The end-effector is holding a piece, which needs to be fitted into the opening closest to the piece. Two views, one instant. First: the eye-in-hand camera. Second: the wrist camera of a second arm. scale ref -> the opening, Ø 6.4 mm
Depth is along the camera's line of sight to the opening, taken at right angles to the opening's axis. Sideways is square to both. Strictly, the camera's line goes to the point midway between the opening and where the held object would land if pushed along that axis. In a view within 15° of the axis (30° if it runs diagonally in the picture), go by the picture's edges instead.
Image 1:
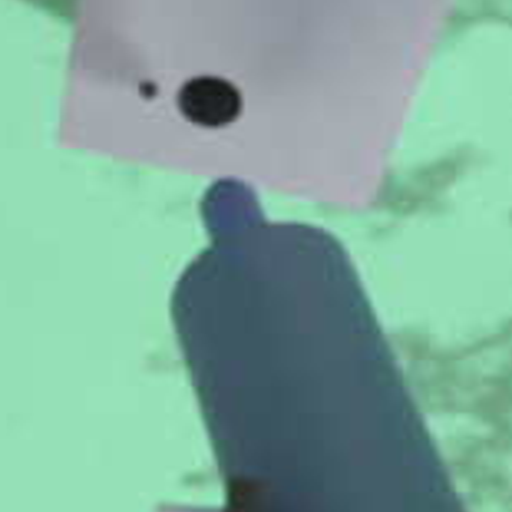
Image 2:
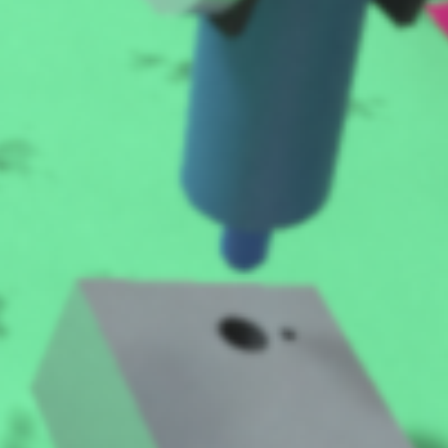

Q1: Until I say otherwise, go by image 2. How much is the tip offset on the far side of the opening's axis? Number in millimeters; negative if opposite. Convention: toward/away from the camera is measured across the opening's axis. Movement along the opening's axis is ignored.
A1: 0.3
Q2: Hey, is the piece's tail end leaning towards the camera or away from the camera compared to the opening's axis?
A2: towards
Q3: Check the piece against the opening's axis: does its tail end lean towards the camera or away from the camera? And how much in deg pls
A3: 16 degrees towards
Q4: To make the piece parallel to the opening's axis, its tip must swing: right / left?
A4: left
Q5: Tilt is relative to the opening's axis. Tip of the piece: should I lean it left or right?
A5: Left.
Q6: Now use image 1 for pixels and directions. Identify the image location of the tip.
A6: x=224, y=194
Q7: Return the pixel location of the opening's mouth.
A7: x=209, y=102
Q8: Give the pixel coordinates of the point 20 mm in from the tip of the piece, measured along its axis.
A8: x=280, y=339
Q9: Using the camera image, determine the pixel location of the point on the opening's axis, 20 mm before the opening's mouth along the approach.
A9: x=188, y=240
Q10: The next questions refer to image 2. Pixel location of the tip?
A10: x=242, y=259
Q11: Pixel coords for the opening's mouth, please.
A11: x=243, y=334
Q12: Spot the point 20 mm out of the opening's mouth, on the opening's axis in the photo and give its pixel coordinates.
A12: x=306, y=210
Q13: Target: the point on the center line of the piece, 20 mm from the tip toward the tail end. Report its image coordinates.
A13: x=261, y=142
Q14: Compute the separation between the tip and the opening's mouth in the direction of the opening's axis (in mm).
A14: 9.9
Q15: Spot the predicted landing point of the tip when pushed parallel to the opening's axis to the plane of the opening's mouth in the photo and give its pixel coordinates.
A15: x=213, y=319
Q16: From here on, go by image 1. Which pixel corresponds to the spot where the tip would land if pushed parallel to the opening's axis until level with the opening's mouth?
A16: x=233, y=128
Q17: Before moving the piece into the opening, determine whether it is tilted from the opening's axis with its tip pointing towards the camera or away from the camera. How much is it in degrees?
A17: 4 degrees away
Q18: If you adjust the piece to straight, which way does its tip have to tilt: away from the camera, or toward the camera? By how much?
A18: Toward the camera, 4 degrees
